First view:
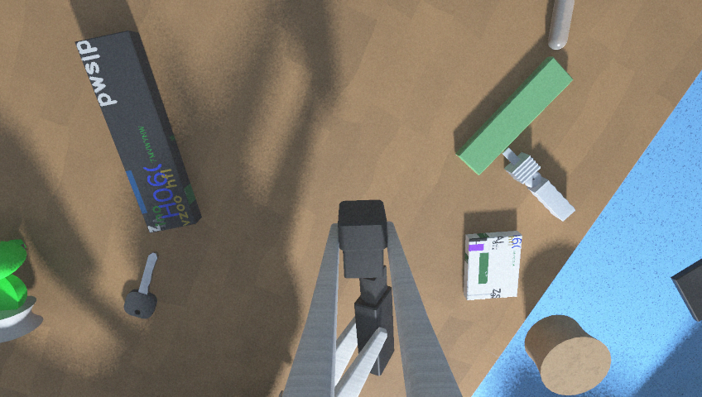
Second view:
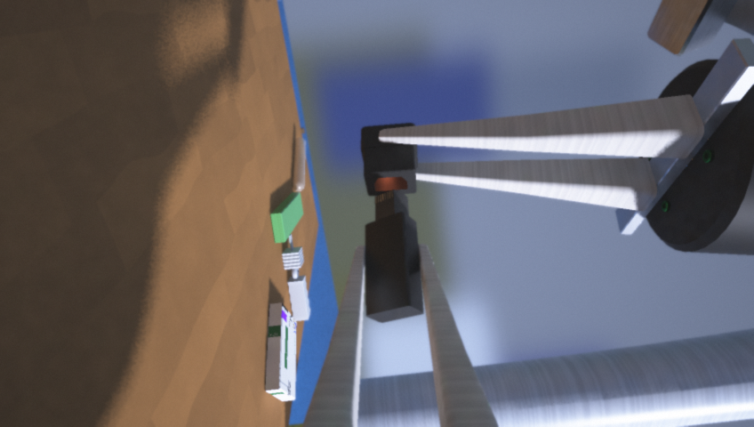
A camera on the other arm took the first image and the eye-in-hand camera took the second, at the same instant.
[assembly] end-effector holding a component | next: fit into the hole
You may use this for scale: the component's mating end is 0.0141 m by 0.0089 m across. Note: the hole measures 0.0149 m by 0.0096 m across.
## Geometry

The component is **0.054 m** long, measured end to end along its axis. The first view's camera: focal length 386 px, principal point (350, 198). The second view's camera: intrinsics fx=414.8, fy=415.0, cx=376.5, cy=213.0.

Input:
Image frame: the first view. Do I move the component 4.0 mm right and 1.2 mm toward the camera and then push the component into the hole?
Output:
Not yet. That move goes the wrong way. Tilt the component's tail end 2 degrees left, pivoting on its leading end. Twist it 27 degrees clockwise, as seen from its tail end. Shift the component 4.0 mm left and 1.2 mm toward the camera. Then push it straight in.
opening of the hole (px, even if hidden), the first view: (363, 264)
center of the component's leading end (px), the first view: (371, 270)
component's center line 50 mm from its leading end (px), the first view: (376, 352)
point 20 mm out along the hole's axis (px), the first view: (364, 299)
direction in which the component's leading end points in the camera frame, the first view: [-0.07, -0.93, -0.37]
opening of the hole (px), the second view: (390, 183)
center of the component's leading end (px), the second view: (389, 197)
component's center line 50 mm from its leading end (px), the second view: (394, 304)
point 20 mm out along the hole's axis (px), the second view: (391, 221)
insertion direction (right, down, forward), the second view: [-0.01, -0.84, 0.55]
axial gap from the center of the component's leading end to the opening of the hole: 4.4 mm
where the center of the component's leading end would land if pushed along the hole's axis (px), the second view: (389, 189)
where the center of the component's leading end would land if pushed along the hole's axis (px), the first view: (371, 262)
